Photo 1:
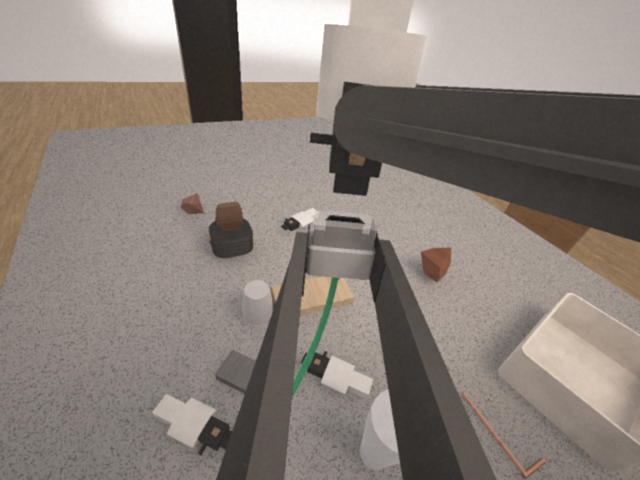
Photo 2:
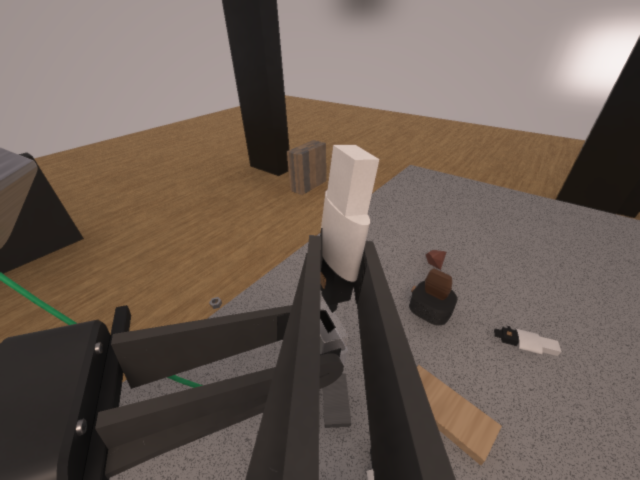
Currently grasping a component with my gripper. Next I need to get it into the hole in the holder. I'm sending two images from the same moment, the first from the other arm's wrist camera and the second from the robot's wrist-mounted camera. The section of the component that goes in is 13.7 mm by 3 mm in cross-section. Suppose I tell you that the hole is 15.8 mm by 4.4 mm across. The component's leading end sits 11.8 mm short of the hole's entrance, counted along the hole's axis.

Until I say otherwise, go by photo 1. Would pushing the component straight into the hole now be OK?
Yes. It's lined up and straight, so guide it straight in.
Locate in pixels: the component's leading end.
[349, 193]
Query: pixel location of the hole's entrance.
[344, 219]
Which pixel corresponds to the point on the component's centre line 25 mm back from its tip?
[360, 128]
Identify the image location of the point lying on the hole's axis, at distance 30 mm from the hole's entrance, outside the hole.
[356, 147]
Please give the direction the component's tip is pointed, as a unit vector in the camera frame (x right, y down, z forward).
[-0.10, 0.85, 0.52]
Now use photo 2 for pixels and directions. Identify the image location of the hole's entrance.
[326, 319]
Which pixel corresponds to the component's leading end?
[329, 303]
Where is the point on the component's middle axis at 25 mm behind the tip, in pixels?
[336, 262]
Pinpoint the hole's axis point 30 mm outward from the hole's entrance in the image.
[334, 274]
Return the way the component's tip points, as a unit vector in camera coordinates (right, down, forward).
[-0.11, 0.84, 0.53]
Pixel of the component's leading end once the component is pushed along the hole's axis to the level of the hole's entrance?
[326, 319]
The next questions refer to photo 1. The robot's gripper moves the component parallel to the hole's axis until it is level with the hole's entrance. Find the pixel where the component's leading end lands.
[345, 219]
